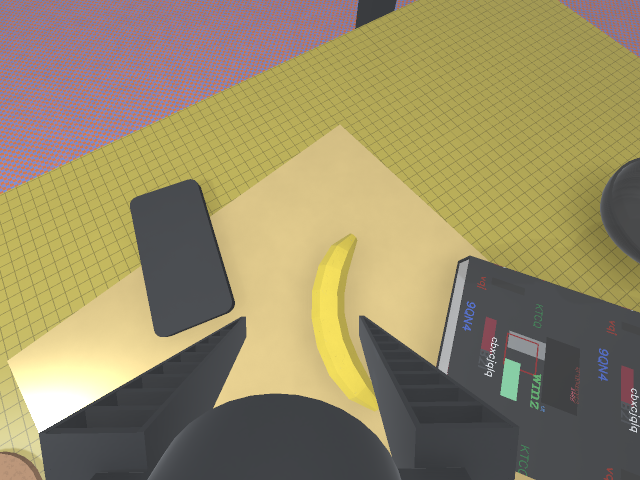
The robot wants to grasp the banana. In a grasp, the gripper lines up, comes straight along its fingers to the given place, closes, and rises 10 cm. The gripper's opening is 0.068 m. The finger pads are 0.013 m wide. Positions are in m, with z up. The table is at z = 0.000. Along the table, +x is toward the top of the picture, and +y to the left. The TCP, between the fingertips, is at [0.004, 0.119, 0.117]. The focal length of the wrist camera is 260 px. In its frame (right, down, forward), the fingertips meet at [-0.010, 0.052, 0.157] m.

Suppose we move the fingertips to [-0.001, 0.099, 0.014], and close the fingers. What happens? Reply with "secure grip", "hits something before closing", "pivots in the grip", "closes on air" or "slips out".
secure grip

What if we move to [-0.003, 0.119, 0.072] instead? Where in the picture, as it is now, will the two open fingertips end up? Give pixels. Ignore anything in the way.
[261, 337] and [351, 336]

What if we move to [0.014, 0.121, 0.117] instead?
[243, 309] and [353, 308]

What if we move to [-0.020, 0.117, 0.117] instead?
[245, 372] and [364, 370]

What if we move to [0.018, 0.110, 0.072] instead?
[273, 307] and [360, 306]

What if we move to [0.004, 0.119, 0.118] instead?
[245, 326] and [359, 325]

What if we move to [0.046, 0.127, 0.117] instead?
[239, 259] and [343, 258]

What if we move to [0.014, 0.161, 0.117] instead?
[178, 310] and [290, 309]

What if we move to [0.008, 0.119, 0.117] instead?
[246, 320] and [358, 319]
